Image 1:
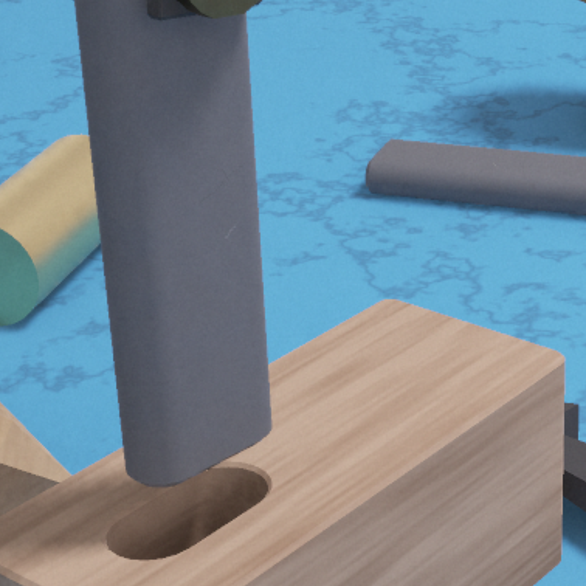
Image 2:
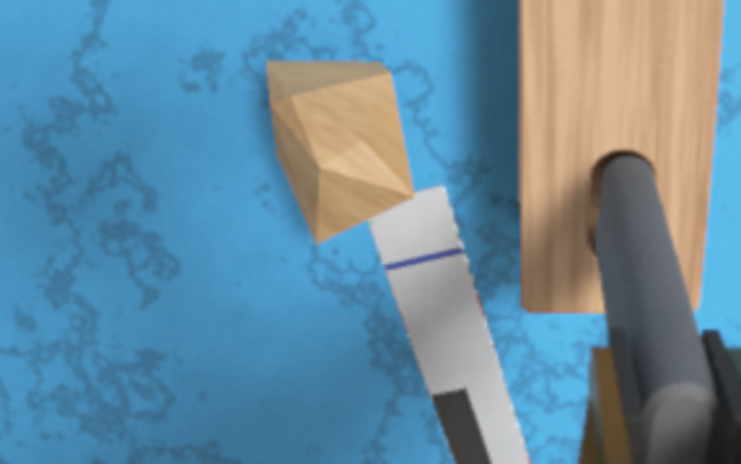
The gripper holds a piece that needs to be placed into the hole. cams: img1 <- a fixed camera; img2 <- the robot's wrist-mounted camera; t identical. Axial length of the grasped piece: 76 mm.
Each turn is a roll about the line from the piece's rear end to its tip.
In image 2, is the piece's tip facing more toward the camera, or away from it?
away

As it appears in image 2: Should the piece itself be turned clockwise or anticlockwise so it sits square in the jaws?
anticlockwise
